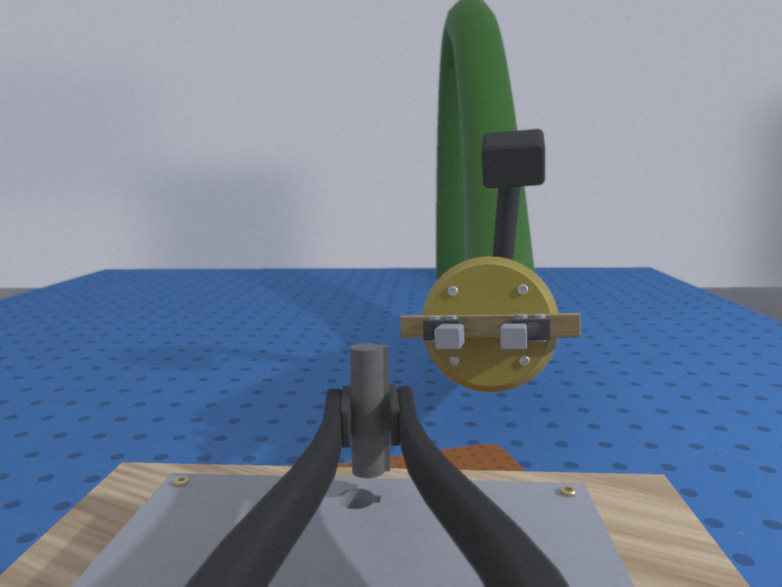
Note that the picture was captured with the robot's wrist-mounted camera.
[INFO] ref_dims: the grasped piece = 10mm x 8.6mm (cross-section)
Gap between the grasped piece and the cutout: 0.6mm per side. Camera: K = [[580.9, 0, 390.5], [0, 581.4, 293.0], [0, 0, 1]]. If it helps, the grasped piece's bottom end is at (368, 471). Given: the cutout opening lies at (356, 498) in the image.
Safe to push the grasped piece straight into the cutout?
Not yet. Tilt the grasped piece's back end 5° towards the camera, pivoting on its leading end. Twist it 13° clockwise, as seen from its back end. Shift the grasped piece 3.3 mm left and 2.7 mm towards the camera. Then guide it straight in.
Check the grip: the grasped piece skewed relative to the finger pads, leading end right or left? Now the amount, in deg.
1° left
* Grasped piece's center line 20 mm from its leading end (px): (367, 397)
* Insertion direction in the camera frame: [0.01, 0.98, 0.20]
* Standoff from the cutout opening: 6.1 mm
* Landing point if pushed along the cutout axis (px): (368, 492)
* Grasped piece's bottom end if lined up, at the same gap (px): (355, 477)
